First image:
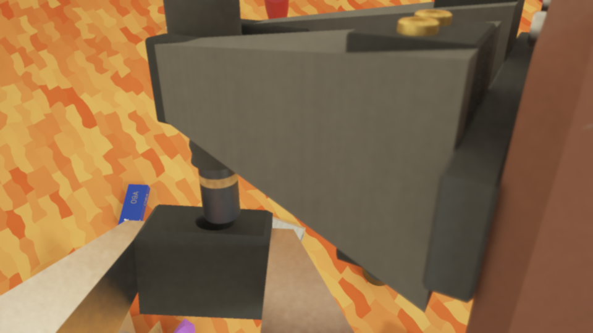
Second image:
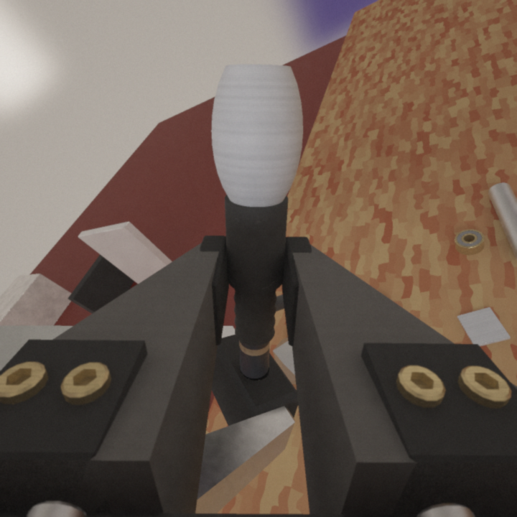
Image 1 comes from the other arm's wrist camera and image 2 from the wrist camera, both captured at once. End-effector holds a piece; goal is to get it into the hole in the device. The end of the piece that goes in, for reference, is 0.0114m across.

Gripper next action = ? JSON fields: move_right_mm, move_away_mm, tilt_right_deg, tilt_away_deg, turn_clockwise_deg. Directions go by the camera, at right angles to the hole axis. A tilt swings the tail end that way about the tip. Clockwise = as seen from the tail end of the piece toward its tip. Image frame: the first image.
{"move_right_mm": -2.1, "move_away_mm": 2.4, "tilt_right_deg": 5, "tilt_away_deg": 6, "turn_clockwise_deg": 0}
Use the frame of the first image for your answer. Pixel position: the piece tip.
[222, 213]
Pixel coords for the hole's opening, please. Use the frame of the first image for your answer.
[215, 220]
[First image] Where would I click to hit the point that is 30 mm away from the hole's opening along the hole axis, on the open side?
[215, 129]
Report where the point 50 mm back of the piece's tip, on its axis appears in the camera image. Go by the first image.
[206, 51]
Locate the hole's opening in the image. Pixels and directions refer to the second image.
[254, 367]
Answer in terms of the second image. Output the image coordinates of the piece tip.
[254, 367]
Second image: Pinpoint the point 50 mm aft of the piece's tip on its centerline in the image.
[255, 257]
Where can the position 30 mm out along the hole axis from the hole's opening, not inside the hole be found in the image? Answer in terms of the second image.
[265, 310]
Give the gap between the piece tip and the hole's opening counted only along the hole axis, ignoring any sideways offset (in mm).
3.6 mm
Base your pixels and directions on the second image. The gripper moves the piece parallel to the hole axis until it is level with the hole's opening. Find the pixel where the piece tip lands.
[253, 373]
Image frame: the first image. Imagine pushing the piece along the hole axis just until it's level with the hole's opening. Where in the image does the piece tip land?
[221, 224]
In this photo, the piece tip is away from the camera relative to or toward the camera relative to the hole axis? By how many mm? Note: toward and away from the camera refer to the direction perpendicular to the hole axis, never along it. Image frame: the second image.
Toward, 3.2 mm
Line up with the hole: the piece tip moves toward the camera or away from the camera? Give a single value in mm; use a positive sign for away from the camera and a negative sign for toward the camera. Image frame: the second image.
3.2
